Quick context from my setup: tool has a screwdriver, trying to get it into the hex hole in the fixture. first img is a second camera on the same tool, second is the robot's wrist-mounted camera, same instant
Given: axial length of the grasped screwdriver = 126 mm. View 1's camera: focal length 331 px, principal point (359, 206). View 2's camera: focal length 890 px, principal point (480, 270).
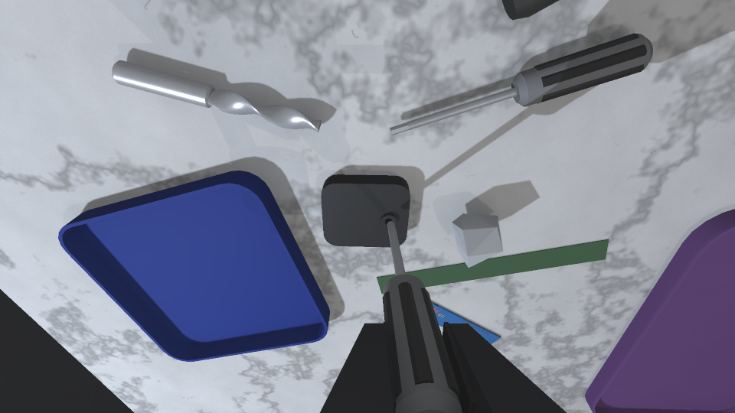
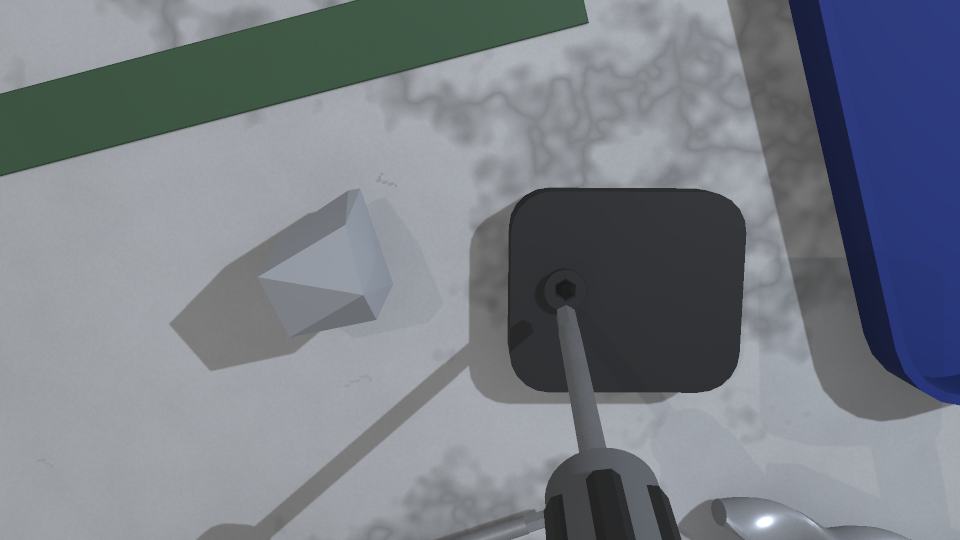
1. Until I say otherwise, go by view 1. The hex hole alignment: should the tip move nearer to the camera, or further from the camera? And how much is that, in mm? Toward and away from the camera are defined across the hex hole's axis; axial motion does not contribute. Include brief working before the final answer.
View 1: tip at (390, 224), hex hole at (388, 221)
View 2: tip at (565, 313), hex hole at (565, 290)
Let g be the gap along the axis, d the offset away from view 1's camera, and s the offset to the right in view 1
s ≈ 1.1 mm
In view 1 it looks 1.5 mm out along the axis: 0.57 g + 0.82 d = 1.5
In view 2 it looks 4.5 mm out along the axis: 0.22 g - 0.89 d - 0.4 s = 4.5
Solving: g = 7.8 mm, d = -3.6 mm
Answer: Further, 3.6 mm
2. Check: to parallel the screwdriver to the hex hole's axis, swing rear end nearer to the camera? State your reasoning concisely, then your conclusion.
If it were straight, the screwdriver would be seen about 35° from end-on
It's seen about 24° from end-on
Its rear end leans 35 - 24 = 11° nearer to the camera, so its tip points further from the camera
Answer: No
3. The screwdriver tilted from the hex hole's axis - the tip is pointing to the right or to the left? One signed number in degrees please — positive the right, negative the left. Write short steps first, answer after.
Tip at (390, 224)
50 mm back along its center line: (399, 267)
If it were straight, that would be at (395, 284)
The difference has a component of 4.9 px to the right
At about 2.13 px/mm, that's 4.9 / 2.13 = 2.3 mm
Its rear end leans asin(2.3 / 50) = 3° that way, so its tip points to the left
Answer: -3
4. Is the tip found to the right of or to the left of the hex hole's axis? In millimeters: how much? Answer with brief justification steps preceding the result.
Tip at (390, 224), hex hole at (388, 221)
Gap along the axis ≈ 7.9 mm
Pushed straight in, it lands at (390, 216)
Its miss has a component of 1.7 px to the right
Scale that way ≈ 1.59 px/mm
Offset = 1.7 / 1.59 = 1.1 mm
Answer: Right, 1.1 mm
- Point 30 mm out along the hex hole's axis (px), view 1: (391, 252)
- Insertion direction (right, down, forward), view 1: [0.03, -0.53, 0.85]
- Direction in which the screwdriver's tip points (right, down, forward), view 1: [0.01, -0.36, 0.93]
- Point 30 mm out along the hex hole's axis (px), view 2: (581, 318)
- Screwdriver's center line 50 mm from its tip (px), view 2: (588, 430)
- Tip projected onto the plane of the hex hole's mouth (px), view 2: (561, 306)
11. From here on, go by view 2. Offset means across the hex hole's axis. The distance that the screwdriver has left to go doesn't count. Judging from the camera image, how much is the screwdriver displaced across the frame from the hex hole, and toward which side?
0.7 mm toward the left
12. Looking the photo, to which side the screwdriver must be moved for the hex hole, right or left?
Right
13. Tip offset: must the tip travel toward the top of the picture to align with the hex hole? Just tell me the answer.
Yes
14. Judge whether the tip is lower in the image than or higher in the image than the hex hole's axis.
Lower
